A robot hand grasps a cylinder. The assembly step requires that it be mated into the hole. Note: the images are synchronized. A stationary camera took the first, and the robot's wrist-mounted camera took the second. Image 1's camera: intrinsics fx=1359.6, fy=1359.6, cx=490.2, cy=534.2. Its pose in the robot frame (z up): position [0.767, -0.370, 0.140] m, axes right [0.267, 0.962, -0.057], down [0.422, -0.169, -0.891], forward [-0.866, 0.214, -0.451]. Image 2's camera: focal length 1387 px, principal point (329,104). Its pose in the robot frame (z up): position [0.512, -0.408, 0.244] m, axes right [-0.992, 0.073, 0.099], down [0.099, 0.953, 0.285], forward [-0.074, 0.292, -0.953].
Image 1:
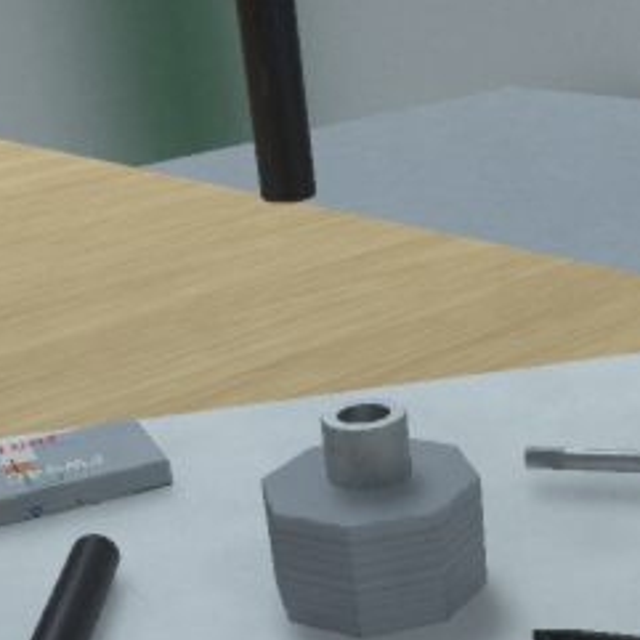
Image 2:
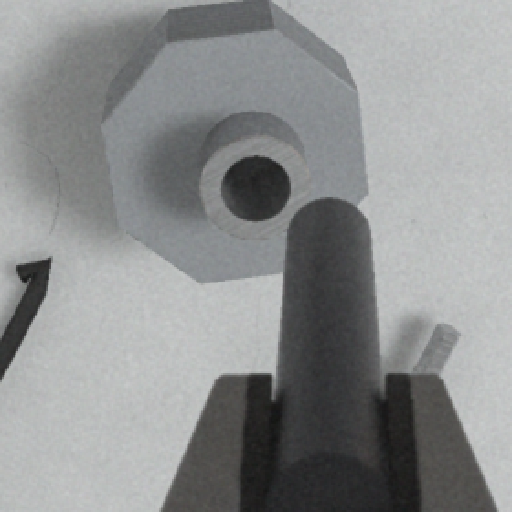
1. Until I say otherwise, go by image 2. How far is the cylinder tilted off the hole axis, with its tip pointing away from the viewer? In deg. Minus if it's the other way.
1
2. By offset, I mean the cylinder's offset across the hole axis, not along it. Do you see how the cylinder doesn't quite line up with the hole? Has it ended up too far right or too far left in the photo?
It's ended up too far right.
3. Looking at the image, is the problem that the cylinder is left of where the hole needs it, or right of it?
It's right of it.
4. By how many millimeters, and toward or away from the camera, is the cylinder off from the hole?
7.9 mm toward the camera.
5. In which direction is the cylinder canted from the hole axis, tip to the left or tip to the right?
Right
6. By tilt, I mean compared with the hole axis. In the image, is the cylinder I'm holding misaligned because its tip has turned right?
Yes
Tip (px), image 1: (288,194)
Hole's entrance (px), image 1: (363,413)
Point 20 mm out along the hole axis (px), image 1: (353,319)
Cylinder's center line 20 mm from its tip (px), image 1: (276,89)
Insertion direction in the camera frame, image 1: [0.06, 0.89, 0.45]
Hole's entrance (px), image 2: (255,189)
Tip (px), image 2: (329,237)
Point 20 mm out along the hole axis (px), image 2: (262,236)
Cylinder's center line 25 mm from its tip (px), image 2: (329,323)
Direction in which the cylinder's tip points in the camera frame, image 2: [0.00, -0.28, 0.96]
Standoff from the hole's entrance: 44.1 mm
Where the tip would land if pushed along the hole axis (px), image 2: (301,131)
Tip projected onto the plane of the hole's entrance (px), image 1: (315,407)
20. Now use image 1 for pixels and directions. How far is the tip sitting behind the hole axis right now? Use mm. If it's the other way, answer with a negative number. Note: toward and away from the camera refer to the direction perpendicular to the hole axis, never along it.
6.7
